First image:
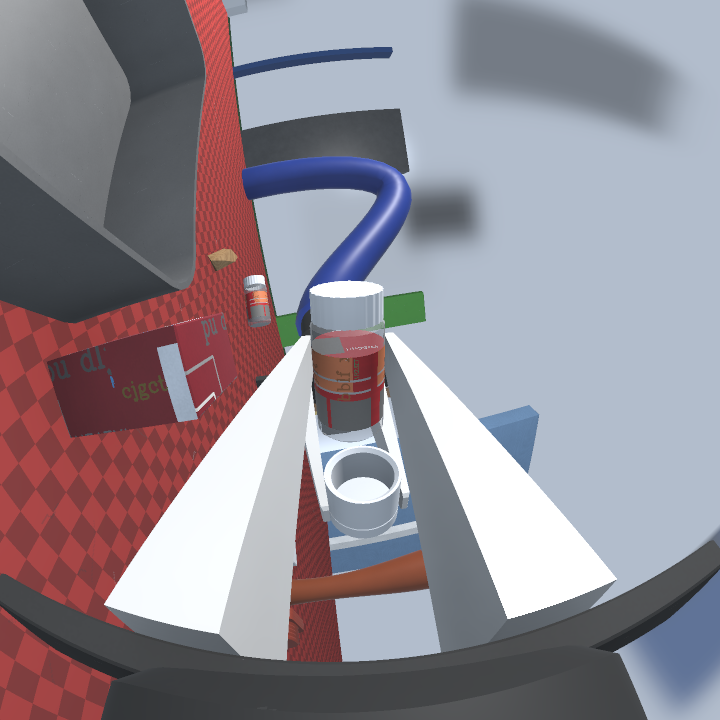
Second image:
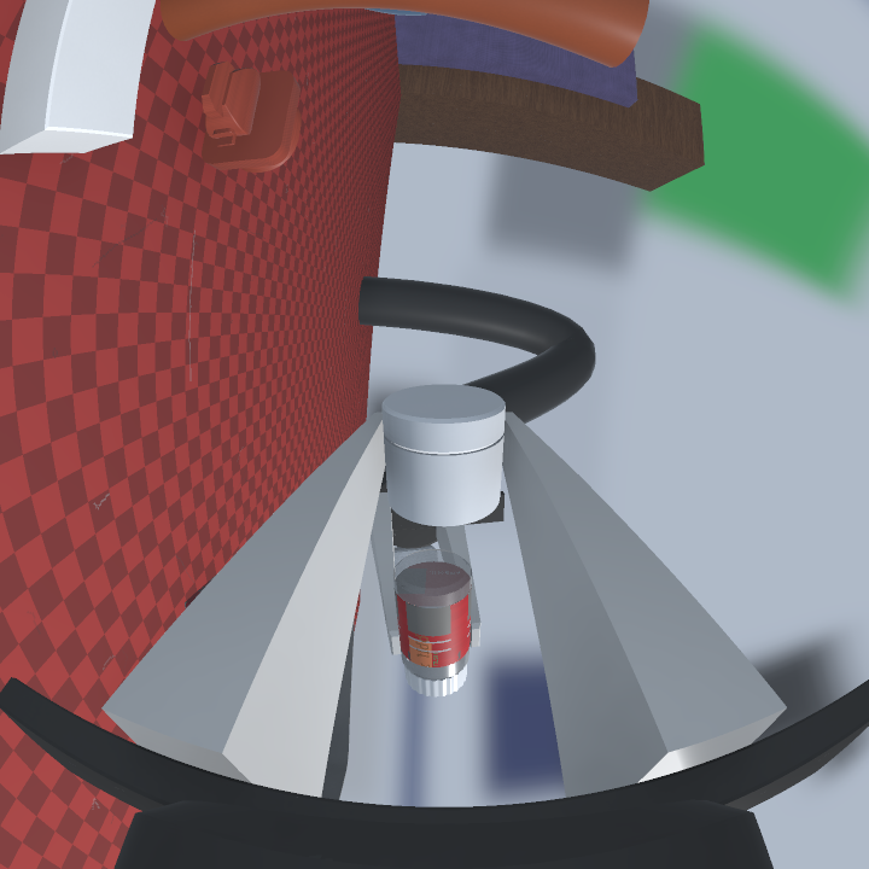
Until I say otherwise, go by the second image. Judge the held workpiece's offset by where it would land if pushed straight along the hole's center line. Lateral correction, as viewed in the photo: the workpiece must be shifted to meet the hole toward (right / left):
Right
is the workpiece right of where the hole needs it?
no
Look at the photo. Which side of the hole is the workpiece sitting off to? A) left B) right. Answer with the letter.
A
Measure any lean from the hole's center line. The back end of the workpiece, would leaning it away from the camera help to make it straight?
Yes
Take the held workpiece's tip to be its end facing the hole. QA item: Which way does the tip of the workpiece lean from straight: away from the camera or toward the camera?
The tip leans 5° away from the camera.
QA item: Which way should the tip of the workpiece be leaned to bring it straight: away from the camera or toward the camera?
The tip should be leaned 5° toward the camera.
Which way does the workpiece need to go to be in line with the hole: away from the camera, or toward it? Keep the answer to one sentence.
It needs to go away from the camera.
